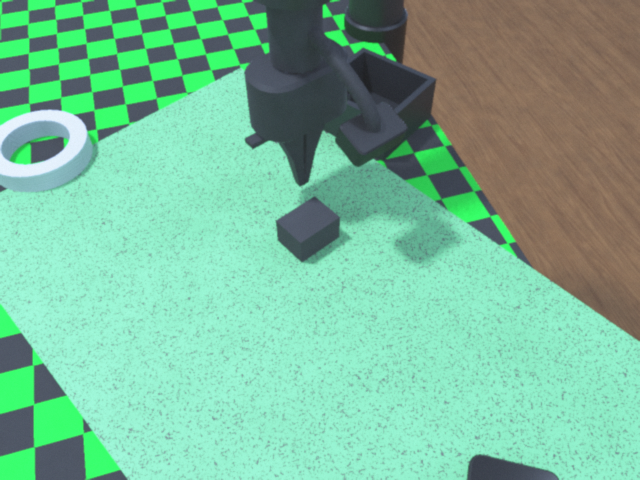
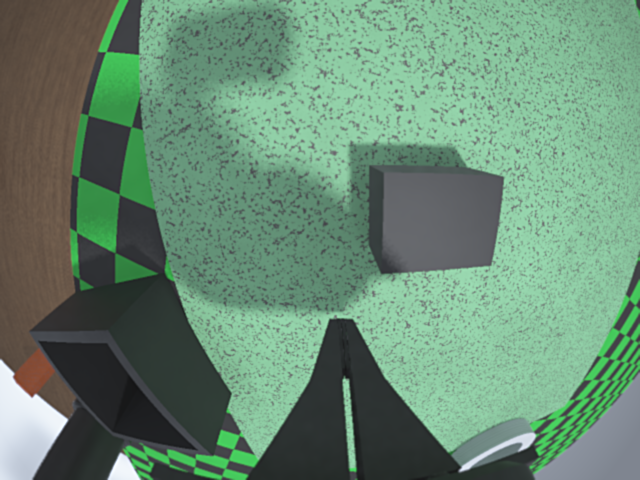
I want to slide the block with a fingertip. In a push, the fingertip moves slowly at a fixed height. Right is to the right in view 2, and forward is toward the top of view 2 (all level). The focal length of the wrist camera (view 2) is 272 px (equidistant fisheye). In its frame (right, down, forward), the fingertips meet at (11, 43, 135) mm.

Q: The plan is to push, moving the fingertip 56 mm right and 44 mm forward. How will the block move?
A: It slides, and turns counterclockwise by about 20° (seen from above).

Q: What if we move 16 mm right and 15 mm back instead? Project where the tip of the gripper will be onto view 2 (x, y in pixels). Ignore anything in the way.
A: (368, 343)

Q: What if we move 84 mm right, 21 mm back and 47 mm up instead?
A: (507, 396)

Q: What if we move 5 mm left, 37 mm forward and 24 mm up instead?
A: (334, 284)
